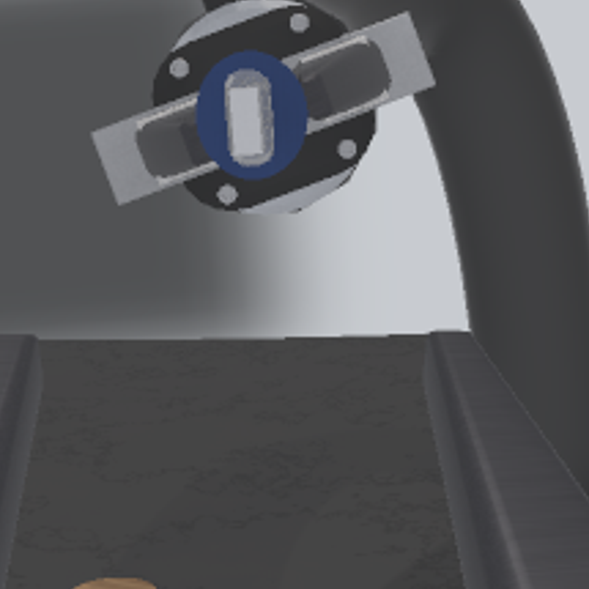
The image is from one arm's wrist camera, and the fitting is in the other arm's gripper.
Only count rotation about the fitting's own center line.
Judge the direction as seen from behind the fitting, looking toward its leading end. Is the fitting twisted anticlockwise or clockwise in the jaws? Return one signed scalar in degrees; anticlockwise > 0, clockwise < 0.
+15.9

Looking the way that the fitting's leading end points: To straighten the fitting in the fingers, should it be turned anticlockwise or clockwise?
clockwise

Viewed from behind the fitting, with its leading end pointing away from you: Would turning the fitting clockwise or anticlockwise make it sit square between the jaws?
clockwise

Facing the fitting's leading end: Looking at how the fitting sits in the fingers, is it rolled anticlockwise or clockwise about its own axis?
clockwise
